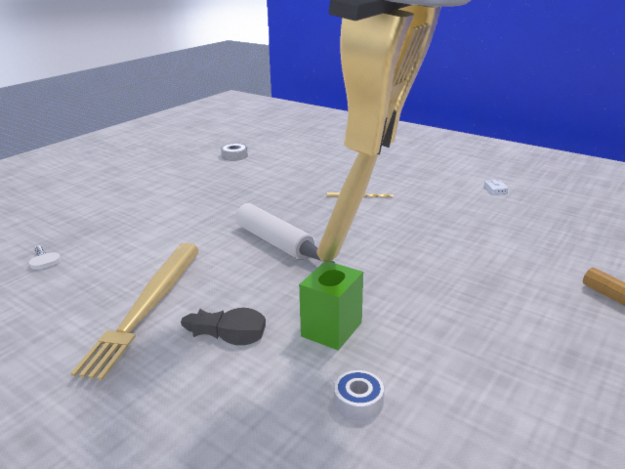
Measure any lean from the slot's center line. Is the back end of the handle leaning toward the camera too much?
Yes
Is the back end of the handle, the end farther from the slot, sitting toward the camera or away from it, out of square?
Toward the camera
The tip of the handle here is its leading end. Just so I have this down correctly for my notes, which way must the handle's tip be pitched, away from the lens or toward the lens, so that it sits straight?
Toward
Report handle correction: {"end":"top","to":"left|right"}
{"end":"top","to":"left"}
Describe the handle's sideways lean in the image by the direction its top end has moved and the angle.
Right, 18°
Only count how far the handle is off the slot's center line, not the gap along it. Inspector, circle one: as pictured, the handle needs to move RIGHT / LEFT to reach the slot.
Right
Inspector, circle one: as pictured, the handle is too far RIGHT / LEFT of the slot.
Left
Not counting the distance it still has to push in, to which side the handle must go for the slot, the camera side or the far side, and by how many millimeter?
To the camera side, 16 mm.
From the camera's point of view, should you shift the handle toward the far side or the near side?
The near side
